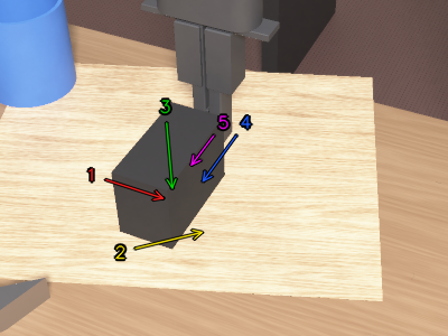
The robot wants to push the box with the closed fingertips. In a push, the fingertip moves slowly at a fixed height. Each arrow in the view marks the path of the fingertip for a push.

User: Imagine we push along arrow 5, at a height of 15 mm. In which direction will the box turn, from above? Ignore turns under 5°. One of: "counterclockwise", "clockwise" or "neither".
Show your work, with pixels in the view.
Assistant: The push goes from [213, 135] to [191, 164].
In the view, it goes mostly down.
The center of mass is at [171, 173]. Projected to the push's height, it's at [173, 189].
The push's line passes through the center of mass.
Pushing down, through the center of mass, slides it with almost no turn.
Answer: neither
